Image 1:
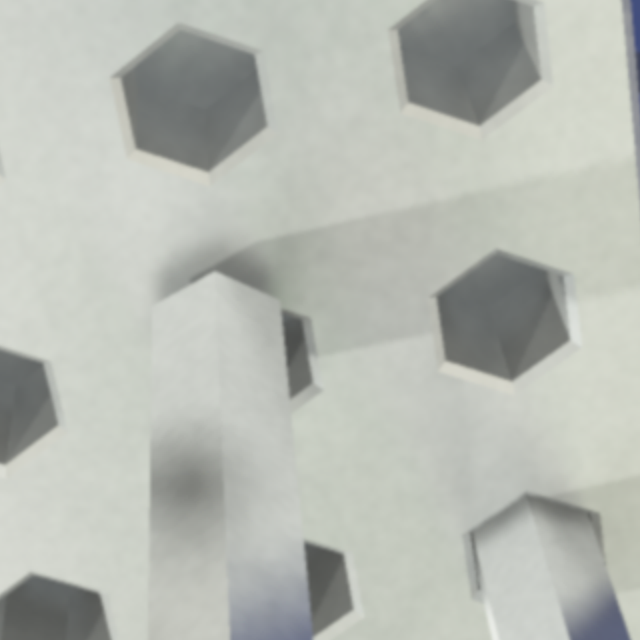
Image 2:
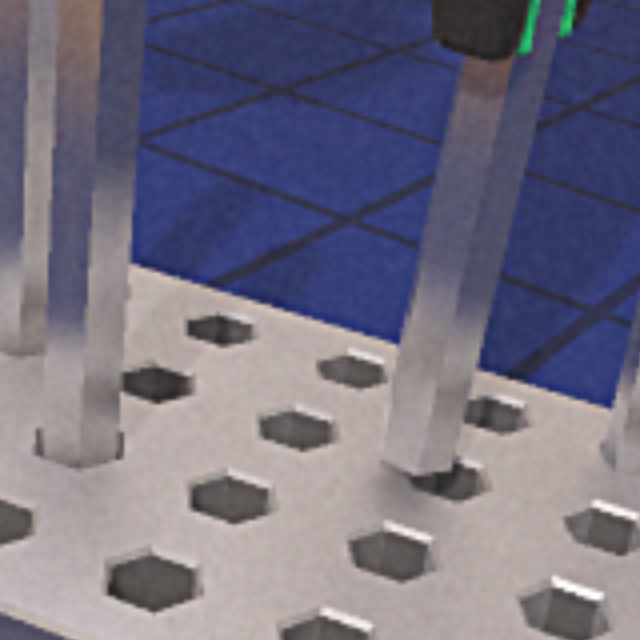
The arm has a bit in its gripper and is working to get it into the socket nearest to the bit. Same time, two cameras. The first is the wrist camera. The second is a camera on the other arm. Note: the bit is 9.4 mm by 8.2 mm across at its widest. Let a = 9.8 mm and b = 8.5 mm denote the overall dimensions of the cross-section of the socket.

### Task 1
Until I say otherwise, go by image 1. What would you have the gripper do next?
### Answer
Tilt the bit's rear end 3 degrees toward the viewer, pivoting on its tip. Roll it 8 degrees anticlockwise, as seen from its rear end. Shift the bit 1.7 mm to the right and 3.8 mm away from the viewer. Then guide it straight in.
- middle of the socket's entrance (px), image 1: (245, 366)
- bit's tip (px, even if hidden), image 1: (217, 330)
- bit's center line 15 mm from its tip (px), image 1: (223, 464)
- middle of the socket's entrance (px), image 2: (448, 475)
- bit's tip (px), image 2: (414, 456)
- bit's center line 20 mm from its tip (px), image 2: (449, 303)
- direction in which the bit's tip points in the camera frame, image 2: [-0.18, 0.86, 0.49]
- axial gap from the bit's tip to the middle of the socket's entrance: 1.8 mm
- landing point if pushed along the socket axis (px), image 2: (411, 469)
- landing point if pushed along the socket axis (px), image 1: (216, 317)

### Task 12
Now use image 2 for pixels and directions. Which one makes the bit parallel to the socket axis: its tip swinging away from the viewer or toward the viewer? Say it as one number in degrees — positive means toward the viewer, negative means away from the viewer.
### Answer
1
